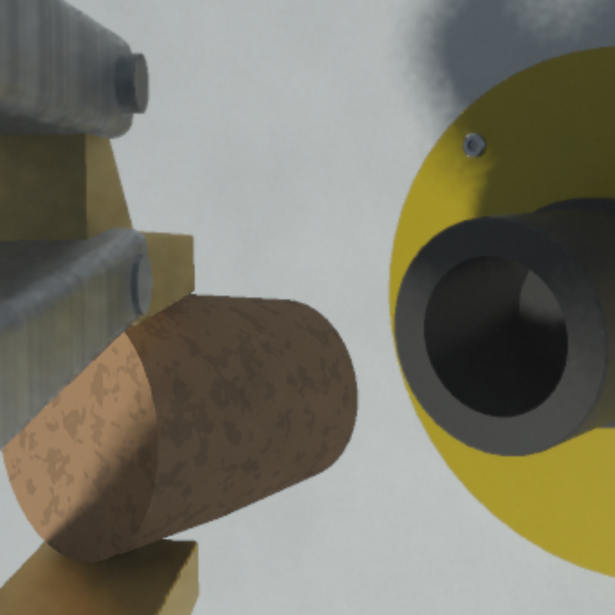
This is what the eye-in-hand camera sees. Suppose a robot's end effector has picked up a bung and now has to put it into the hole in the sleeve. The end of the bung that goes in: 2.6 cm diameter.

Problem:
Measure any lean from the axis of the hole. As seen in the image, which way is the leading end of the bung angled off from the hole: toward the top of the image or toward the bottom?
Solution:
bottom
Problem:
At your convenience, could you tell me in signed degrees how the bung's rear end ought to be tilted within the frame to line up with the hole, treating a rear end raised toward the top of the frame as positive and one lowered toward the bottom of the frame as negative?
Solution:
-3°
